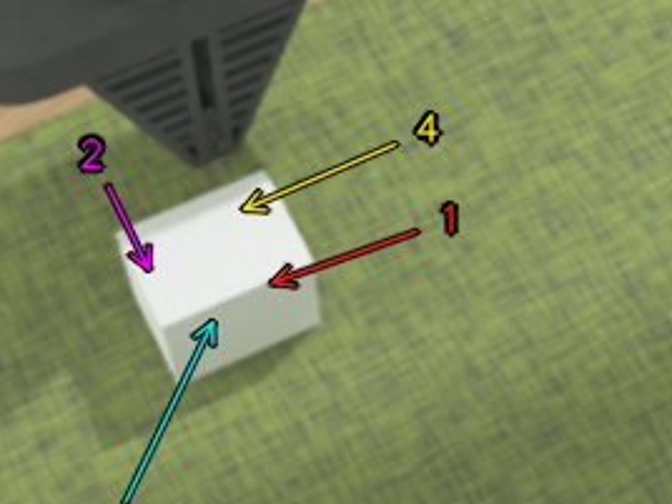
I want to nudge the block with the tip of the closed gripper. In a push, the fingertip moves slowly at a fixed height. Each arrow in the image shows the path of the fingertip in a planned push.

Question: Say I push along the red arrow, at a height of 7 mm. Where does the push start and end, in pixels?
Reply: From [416, 231] to [272, 282]

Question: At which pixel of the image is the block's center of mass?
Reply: [221, 279]

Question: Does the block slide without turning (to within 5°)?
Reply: Yes.
